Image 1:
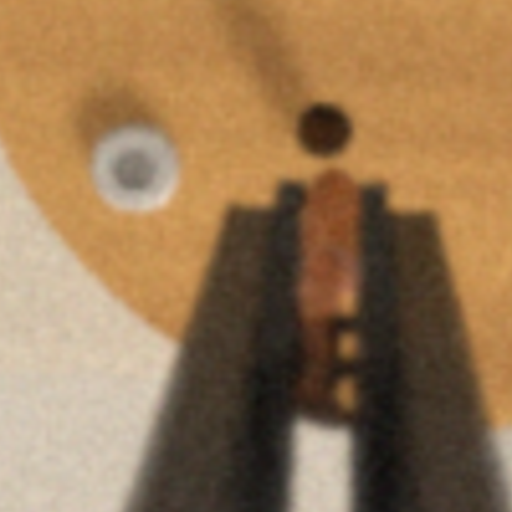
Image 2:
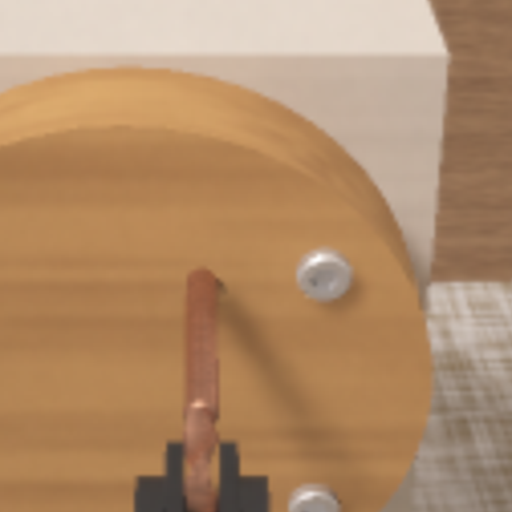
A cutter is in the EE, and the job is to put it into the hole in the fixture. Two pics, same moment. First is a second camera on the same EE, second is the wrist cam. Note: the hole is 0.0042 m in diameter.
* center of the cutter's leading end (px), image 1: (333, 190)
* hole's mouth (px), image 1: (323, 130)
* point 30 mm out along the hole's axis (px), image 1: (317, 238)
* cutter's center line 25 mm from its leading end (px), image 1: (330, 281)
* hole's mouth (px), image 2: (208, 291)
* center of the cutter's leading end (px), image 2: (201, 279)
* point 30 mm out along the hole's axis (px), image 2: (209, 473)
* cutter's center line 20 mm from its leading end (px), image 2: (201, 397)
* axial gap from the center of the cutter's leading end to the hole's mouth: 2.9 mm
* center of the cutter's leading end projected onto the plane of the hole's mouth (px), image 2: (201, 265)
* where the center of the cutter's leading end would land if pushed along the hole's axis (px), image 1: (333, 181)

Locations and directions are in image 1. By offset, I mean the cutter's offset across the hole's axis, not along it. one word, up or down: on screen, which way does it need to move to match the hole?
up

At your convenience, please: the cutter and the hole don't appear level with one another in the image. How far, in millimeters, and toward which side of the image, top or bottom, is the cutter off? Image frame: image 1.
Toward the bottom, 3.7 mm

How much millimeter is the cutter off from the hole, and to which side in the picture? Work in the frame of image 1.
0.7 mm to the right

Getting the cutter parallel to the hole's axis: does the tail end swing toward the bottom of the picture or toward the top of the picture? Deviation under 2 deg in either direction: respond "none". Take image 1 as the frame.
none
